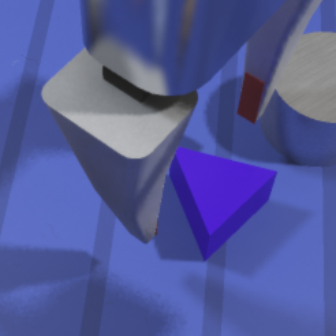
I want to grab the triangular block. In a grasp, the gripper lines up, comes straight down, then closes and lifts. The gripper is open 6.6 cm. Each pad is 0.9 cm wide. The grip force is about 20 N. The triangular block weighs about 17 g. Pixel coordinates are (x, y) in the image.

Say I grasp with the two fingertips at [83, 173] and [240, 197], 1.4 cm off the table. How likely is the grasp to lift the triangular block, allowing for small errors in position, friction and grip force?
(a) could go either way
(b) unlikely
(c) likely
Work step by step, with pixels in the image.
Way in: a finger hits the triangular block at [242, 195].
Answer: b
